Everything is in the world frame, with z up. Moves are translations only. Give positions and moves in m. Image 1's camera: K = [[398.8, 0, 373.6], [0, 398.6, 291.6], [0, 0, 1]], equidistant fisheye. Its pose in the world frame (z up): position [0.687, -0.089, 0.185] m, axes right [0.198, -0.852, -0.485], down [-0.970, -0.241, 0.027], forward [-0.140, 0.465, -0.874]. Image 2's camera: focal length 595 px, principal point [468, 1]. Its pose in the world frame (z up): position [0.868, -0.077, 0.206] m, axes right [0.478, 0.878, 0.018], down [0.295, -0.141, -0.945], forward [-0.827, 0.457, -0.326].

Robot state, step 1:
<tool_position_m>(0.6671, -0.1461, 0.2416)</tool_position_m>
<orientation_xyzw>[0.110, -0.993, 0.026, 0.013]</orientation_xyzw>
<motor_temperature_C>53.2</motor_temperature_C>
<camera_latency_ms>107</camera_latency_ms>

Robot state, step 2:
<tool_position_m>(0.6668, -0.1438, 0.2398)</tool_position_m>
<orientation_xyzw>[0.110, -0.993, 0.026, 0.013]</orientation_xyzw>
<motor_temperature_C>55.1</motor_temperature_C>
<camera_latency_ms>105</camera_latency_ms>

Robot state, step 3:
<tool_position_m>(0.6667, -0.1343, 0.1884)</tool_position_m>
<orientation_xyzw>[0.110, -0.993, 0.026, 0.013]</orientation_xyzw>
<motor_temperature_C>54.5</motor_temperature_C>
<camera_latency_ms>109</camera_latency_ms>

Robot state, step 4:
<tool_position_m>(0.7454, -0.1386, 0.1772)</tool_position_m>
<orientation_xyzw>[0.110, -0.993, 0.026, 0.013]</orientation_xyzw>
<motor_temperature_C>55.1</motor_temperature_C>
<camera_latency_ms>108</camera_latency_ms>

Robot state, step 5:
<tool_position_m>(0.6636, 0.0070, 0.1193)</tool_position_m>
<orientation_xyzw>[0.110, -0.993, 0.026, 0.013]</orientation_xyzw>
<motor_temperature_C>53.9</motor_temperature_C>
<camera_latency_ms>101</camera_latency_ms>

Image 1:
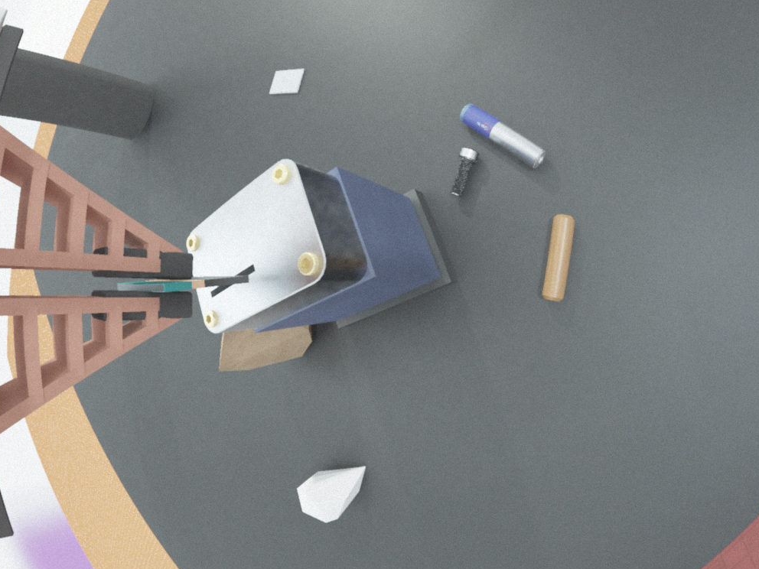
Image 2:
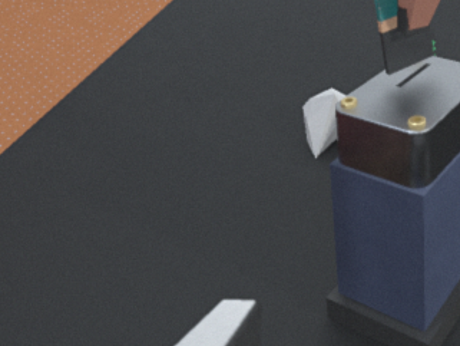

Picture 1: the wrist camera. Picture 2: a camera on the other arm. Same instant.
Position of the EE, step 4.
(0.7454, -0.1386, 0.1772)

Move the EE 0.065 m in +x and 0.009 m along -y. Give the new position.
(0.7286, -0.0020, 0.1193)
